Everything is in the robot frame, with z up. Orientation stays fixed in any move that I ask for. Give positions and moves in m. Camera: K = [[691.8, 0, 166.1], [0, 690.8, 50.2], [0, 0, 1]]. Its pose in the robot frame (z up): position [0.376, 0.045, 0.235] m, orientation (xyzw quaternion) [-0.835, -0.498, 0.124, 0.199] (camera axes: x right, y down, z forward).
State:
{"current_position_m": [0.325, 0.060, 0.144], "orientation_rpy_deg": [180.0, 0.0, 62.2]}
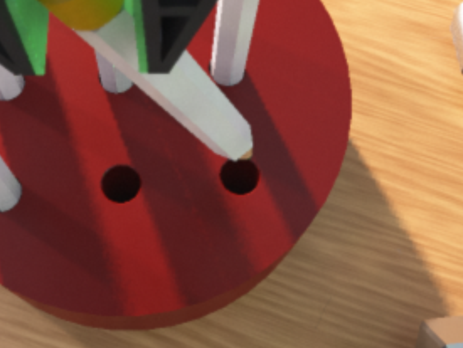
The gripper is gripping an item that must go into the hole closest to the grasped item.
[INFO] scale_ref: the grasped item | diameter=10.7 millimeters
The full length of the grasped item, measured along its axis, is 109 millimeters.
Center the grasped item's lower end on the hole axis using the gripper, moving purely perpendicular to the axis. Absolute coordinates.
[0.324, 0.059, 0.144]
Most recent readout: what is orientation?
[180.0, 0.0, 62.2]
